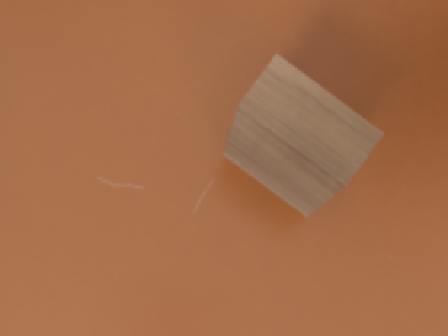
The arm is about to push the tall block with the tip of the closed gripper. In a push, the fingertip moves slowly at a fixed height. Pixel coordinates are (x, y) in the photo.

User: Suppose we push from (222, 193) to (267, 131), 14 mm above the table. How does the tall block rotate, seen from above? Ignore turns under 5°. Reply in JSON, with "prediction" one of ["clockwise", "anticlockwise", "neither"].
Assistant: {"prediction": "clockwise"}
